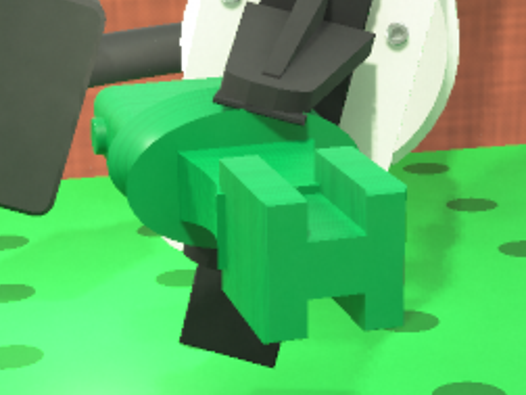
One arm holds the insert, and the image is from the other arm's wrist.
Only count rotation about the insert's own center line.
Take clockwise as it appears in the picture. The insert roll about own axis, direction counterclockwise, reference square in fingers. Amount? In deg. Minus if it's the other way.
15
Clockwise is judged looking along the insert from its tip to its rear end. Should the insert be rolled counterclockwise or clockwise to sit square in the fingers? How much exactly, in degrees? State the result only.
clockwise, 15 degrees
